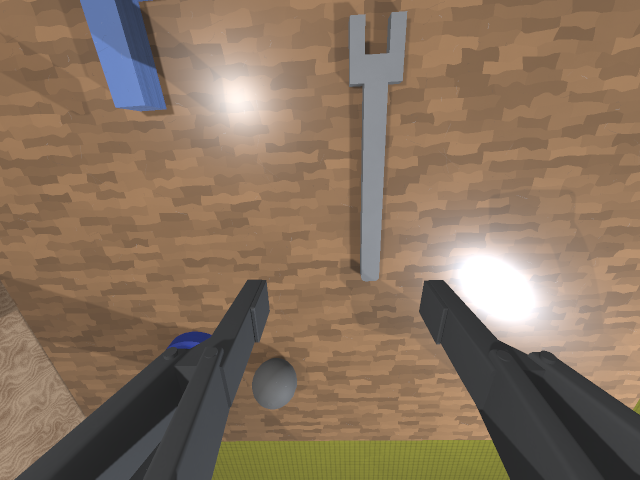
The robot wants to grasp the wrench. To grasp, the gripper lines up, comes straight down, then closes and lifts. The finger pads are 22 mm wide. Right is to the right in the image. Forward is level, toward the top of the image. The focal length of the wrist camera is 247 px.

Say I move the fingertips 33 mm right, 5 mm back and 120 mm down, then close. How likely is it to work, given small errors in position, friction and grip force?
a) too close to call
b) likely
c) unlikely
a

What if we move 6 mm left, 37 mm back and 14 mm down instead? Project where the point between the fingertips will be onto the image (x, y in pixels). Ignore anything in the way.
(332, 329)

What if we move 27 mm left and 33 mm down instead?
(302, 267)

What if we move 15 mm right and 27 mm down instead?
(363, 272)

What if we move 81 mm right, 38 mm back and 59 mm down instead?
(432, 294)

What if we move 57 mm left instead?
(248, 294)

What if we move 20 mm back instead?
(342, 323)

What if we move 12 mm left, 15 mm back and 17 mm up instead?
(323, 336)

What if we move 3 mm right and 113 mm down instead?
(340, 230)
